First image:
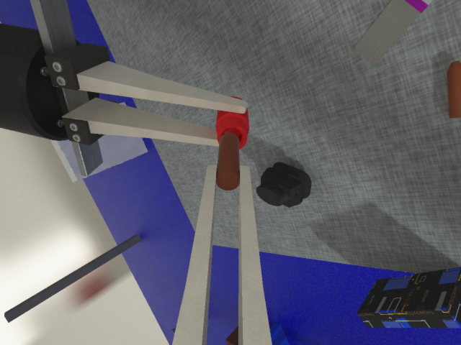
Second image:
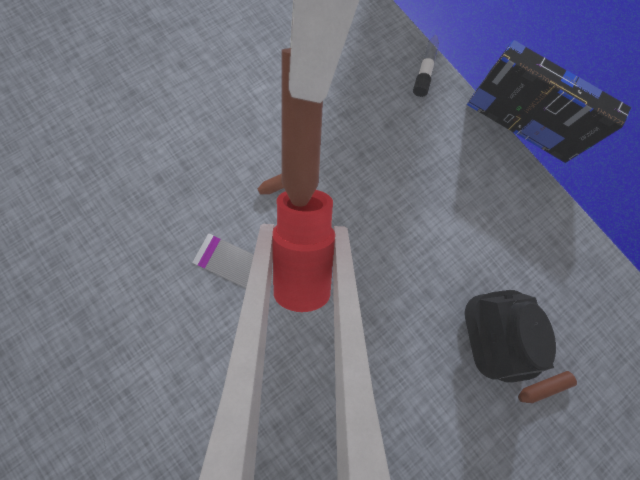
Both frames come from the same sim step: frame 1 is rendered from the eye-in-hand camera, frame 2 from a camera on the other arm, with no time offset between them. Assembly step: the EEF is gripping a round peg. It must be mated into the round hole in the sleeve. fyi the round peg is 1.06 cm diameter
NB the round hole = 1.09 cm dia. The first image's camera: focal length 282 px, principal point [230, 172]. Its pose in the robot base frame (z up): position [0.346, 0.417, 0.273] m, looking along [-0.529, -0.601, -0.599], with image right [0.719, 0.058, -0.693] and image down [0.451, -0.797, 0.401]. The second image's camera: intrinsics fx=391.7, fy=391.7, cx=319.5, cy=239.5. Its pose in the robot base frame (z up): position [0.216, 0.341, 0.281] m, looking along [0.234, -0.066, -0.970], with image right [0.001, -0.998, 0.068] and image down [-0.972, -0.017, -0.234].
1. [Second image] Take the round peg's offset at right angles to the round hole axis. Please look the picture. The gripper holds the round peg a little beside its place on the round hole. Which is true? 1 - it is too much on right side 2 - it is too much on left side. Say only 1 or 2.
2
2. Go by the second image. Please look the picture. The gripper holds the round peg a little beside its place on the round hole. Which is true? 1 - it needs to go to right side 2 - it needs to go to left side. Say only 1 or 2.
1
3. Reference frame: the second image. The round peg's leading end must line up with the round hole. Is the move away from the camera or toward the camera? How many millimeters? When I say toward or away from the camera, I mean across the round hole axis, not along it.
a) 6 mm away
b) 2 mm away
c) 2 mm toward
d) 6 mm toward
b
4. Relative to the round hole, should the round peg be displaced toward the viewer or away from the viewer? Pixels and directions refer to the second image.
Away from the viewer
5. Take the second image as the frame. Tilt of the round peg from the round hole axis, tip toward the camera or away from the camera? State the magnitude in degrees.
0.0 deg
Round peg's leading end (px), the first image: [229, 135]
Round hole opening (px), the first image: [232, 138]
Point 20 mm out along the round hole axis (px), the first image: [231, 158]
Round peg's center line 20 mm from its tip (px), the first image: [228, 155]
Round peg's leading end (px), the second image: [299, 202]
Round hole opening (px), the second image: [305, 200]
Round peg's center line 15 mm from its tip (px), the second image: [300, 154]
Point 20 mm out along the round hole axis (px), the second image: [307, 134]
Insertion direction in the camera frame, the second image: [-0.05, 0.84, 0.55]
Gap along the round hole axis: 0 mm
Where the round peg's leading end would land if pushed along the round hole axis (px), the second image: [299, 203]
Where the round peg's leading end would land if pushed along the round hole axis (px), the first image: [229, 135]
